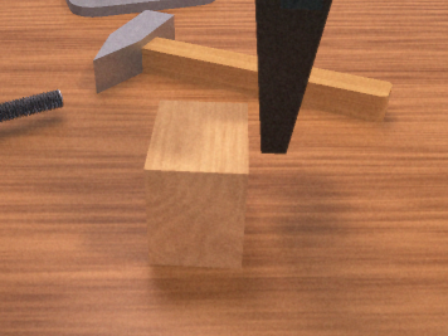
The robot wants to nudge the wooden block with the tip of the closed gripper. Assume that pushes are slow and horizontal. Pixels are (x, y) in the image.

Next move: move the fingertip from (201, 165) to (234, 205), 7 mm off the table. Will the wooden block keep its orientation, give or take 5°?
No.
